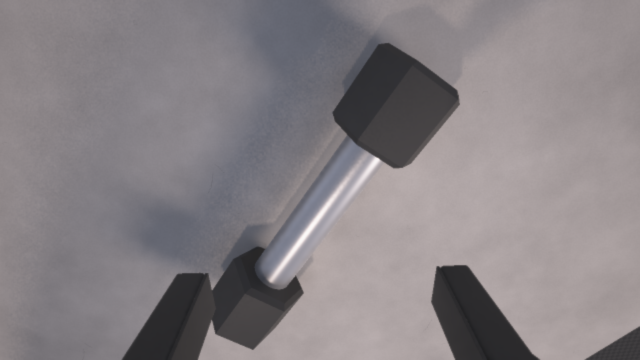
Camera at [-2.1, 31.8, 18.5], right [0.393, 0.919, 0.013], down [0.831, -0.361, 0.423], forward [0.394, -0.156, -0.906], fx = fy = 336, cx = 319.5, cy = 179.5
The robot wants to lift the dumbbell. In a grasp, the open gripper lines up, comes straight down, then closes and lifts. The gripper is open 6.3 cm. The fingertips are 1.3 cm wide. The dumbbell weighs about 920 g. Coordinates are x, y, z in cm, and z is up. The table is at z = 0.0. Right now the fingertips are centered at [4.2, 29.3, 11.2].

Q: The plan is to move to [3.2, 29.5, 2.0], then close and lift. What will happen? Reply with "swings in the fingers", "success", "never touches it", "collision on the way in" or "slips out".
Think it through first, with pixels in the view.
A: Open fingertips: [255, 148] and [376, 144]
Their height above the table: 2.0 cm
Way in: a finger hits the dumbbell at [386, 158].
Answer: collision on the way in

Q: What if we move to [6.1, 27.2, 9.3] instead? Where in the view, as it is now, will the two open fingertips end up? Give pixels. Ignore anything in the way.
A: [203, 306] and [374, 301]

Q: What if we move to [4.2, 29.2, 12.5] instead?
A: [194, 330] and [446, 323]

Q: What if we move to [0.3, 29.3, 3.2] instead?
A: [215, 102] and [354, 98]

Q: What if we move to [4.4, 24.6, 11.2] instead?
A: [84, 341] and [288, 335]

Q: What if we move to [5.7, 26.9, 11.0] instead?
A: [172, 343] and [371, 337]

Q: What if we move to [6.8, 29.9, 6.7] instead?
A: [284, 253] and [430, 249]

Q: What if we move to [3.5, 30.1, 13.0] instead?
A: [203, 317] and [485, 309]
